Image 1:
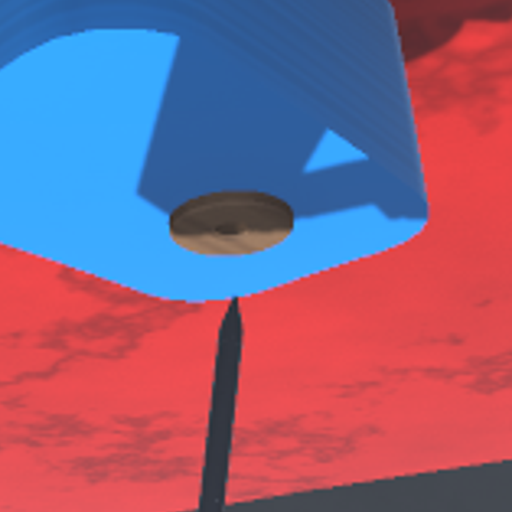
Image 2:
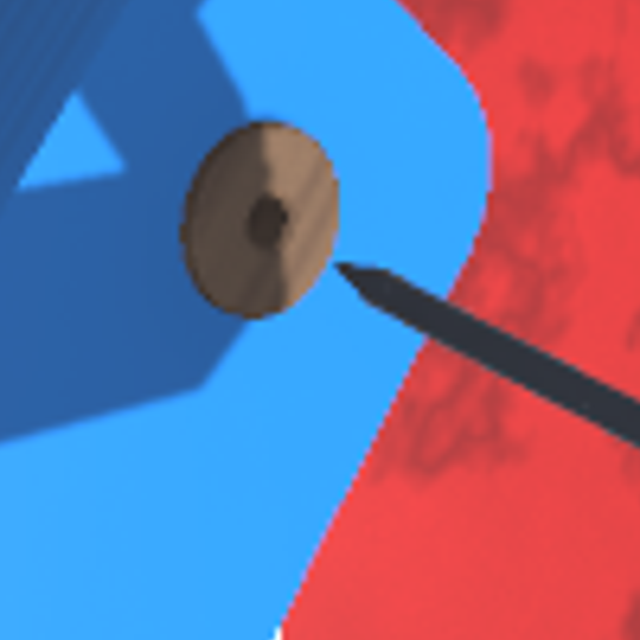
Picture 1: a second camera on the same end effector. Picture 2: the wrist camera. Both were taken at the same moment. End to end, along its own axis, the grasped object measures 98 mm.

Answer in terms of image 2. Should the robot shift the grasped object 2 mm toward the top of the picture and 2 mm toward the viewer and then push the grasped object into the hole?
No. That move goes the wrong way. Tilt the grasped object's tail end 9 degrees toward the top of the picture and 5 degrees toward the viewer, pivoting on its tip. Move the grasped object 2 mm toward the top of the picture and 2 mm away from the viewer. Then push it straight in.
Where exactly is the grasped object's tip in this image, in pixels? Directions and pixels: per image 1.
(235,296)
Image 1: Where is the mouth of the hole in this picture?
(232,231)
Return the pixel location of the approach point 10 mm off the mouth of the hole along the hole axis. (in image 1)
(238,304)
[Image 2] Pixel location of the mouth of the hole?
(271,223)
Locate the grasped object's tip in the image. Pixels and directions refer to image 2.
(336,264)
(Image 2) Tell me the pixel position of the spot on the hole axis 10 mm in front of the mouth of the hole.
(357,249)
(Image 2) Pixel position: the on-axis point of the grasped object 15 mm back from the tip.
(481,342)
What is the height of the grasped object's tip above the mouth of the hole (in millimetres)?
10 mm
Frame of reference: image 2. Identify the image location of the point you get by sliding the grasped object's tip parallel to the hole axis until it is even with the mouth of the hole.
(252,237)
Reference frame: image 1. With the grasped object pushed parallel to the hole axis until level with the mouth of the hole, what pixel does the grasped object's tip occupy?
(229,224)
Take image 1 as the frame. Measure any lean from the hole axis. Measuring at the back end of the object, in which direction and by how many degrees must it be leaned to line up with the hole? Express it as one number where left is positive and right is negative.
-10°
